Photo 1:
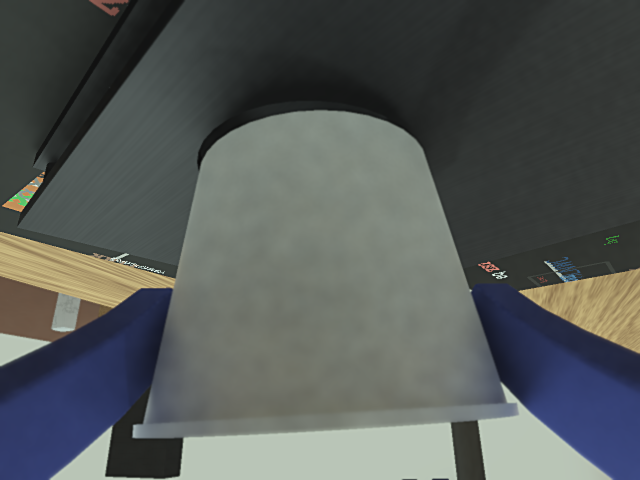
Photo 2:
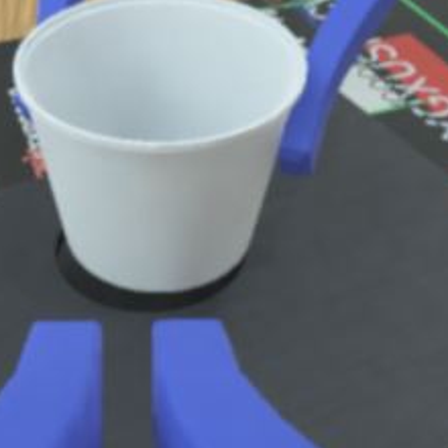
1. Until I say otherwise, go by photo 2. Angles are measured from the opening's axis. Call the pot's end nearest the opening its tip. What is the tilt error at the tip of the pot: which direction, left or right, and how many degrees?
Left, 2°
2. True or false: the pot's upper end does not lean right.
false
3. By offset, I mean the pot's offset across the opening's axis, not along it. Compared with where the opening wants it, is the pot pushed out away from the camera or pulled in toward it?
Pushed out
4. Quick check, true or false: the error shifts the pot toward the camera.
False
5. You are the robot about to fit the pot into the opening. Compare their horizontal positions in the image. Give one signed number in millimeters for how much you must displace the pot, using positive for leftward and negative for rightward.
+2.5 mm
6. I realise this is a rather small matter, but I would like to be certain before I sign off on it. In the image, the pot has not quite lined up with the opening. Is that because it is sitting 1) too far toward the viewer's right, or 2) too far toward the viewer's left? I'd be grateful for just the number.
1
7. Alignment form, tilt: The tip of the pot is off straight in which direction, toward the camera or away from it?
The tip is off straight by 2° away from the camera.
